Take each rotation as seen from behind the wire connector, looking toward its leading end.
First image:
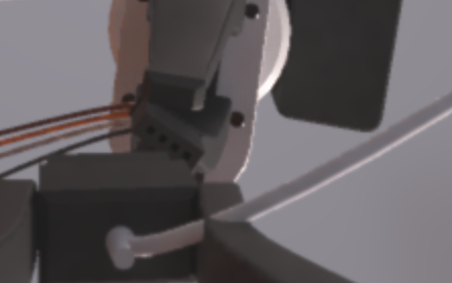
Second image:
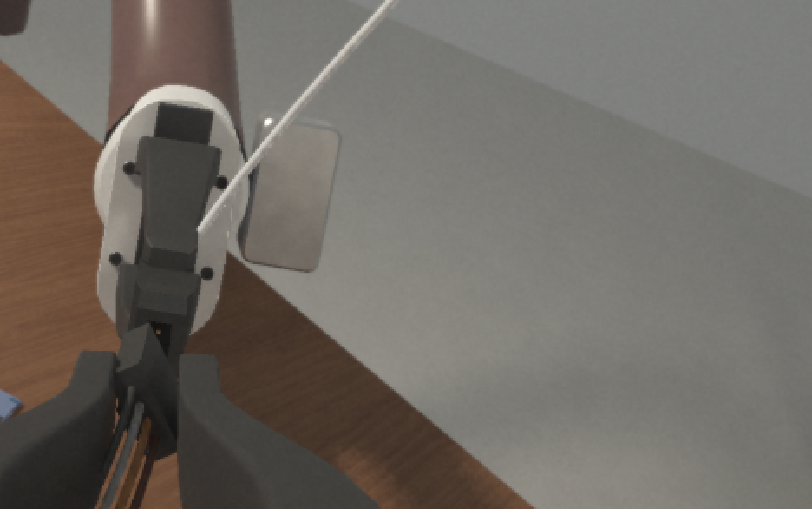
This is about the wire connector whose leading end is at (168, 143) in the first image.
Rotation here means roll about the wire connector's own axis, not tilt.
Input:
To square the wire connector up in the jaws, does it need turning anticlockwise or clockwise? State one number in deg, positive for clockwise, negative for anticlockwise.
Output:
27
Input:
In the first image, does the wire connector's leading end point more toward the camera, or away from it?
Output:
Toward
